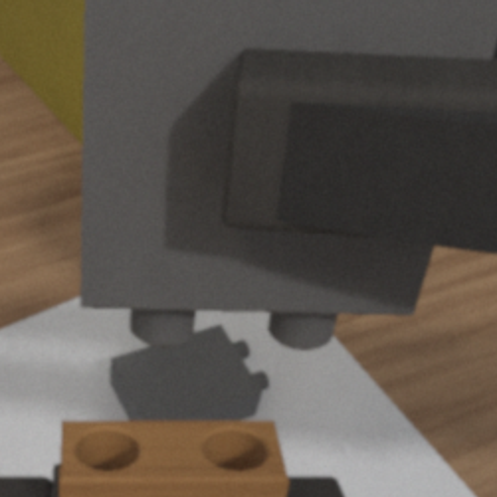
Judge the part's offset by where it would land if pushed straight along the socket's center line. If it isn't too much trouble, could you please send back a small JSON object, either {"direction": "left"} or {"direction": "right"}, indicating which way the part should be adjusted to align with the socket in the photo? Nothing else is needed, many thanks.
{"direction": "left"}

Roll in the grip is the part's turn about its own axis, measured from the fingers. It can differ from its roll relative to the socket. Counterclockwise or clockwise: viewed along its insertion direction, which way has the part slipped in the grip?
It has slipped counterclockwise in the grip.

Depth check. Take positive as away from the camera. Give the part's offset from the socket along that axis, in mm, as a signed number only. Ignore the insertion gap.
+4

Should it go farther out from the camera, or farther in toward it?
Farther in toward the camera, 4 mm.
